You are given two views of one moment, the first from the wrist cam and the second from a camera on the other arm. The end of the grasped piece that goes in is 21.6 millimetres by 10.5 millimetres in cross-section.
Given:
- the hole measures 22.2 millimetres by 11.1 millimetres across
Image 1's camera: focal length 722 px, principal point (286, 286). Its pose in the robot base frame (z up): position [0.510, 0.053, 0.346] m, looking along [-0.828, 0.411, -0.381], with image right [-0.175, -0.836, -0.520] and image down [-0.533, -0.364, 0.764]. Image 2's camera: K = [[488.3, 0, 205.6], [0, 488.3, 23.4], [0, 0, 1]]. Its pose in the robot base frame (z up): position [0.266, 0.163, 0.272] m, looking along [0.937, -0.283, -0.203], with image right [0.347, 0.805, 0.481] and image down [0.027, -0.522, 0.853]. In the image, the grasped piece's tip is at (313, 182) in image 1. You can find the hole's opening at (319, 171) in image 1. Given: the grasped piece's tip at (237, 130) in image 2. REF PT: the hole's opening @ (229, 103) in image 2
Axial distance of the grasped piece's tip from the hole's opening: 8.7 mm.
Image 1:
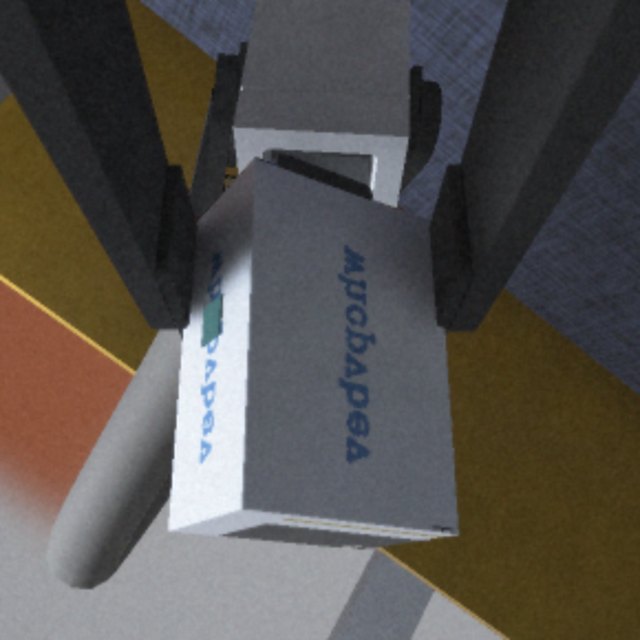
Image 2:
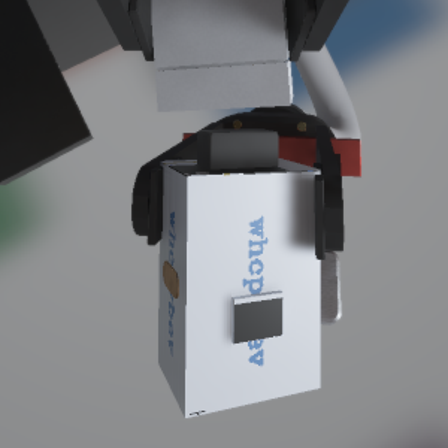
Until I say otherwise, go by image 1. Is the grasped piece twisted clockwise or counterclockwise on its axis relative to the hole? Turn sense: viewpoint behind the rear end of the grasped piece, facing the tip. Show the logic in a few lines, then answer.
Across its tip, its midline runs from (267, 165) to (356, 197)
Matched to the hole, that would run from (260, 182) to (365, 182)
So it's rolled about 32° clockwise
Answer: Clockwise
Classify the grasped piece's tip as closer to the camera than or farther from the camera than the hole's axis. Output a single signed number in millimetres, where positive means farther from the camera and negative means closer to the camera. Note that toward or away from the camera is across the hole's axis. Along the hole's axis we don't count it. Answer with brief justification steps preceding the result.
Image 1: tip at (313, 182), hole at (319, 171)
Image 2: tip at (237, 130), hole at (229, 103)
Let g be the gap along the axis, d the offset away from image 1's camera, and s the offset to the right in image 1
s ≈ -1.0 mm
In image 1 it looks 2.1 mm out along the axis: 0.76 g + 0.65 d = 2.1
In image 2 it looks 8.0 mm out along the axis: 0.99 g + 0.11 d - 0.01 s = 8.0
Solving: g = 8.9 mm, d = -7.1 mm
Answer: -7.1
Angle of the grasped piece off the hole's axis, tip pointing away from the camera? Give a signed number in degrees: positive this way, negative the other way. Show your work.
Tip at (313, 182)
50 mm back along its center line: (312, 435)
If it were straight, that would be at (289, 424)
The difference has a component of 9.9 px farther from the camera
At about 2.22 px/mm, that's 9.9 / 2.22 = 4.5 mm
Its rear end leans asin(4.5 / 50) = 5° that way, so its tip points closer to the camera
Answer: -5
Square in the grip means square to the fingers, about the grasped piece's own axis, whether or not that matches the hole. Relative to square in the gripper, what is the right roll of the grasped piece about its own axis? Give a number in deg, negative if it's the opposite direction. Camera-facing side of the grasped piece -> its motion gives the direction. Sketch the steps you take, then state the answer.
Across its tip, its midline runs from (267, 165) to (356, 197)
Square in the fingers, that would run from (260, 182) to (365, 182)
So it's rolled about 32° right
Answer: +32
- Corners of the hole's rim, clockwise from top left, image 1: (265, 150), (374, 156), (370, 191), (267, 185)
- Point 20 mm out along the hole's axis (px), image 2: (234, 176)
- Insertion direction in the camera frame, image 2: [-0.07, -1.00, 0.06]
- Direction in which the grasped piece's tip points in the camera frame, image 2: [0.02, -0.99, 0.13]
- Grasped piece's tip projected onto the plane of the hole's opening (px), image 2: (235, 100)
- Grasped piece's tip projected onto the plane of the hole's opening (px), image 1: (316, 149)
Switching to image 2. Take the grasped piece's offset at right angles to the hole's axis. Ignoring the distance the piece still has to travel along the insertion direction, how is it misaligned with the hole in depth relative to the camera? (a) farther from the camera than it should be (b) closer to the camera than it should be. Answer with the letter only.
a
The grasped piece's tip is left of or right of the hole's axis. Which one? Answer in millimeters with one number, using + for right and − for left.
+1.7
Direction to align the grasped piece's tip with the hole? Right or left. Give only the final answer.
Left
